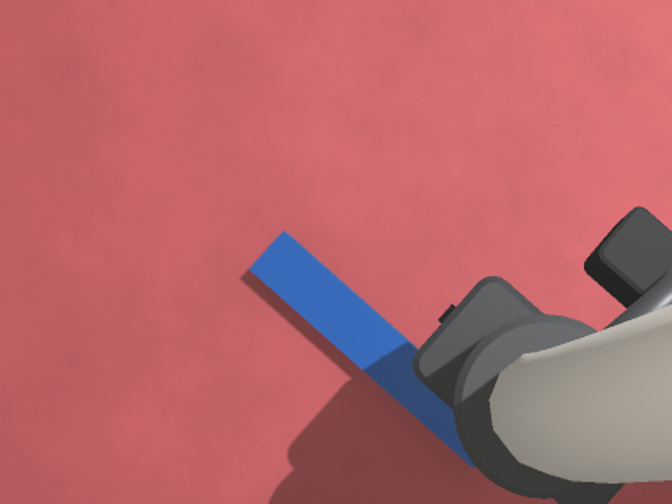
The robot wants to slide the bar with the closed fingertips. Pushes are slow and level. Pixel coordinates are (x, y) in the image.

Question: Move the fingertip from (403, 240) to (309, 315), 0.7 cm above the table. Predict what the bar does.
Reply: It slides, and turns counterclockwise by about 25° (seen from above).
